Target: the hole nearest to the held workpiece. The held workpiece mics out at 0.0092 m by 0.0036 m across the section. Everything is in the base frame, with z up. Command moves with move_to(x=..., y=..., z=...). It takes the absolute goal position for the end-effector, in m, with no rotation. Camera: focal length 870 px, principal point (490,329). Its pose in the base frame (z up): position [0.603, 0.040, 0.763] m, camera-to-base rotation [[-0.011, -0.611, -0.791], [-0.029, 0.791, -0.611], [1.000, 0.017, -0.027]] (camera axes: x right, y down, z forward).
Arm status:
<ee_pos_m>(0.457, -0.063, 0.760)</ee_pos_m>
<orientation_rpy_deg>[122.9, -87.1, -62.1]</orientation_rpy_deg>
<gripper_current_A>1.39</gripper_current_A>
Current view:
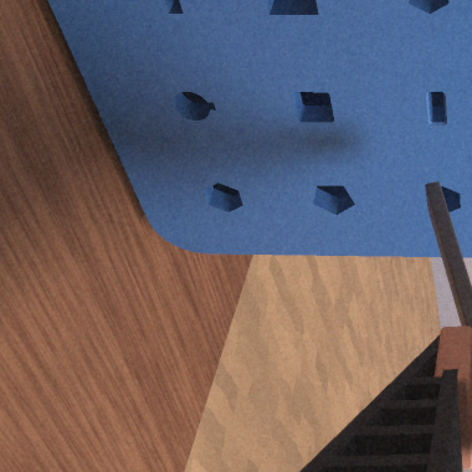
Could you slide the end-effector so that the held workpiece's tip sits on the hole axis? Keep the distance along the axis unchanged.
move_to(x=0.465, y=-0.063, z=0.760)
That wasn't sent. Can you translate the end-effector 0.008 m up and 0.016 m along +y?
move_to(x=0.457, y=-0.047, z=0.768)
